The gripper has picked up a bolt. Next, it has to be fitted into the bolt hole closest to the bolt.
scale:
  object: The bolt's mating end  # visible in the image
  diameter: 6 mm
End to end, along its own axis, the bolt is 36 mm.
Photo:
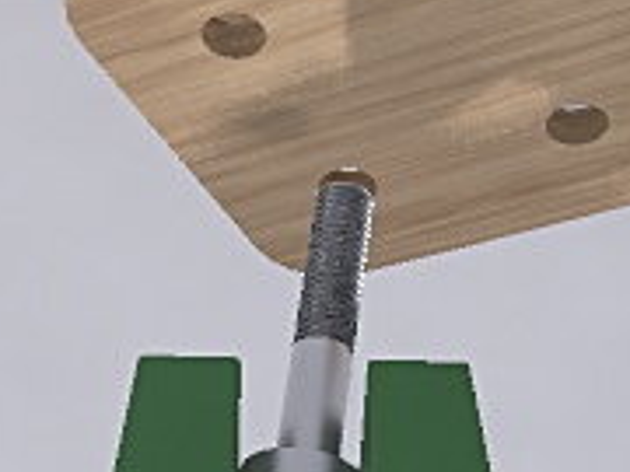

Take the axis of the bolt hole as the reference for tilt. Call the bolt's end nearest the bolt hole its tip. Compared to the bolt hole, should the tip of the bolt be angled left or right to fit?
Left.

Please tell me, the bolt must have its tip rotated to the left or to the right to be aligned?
To the left.

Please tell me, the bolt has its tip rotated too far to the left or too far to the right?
Too far to the right.

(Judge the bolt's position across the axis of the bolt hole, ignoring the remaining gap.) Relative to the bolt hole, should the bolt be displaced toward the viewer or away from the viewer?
Away from the viewer

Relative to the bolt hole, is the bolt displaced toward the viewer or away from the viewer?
Toward the viewer
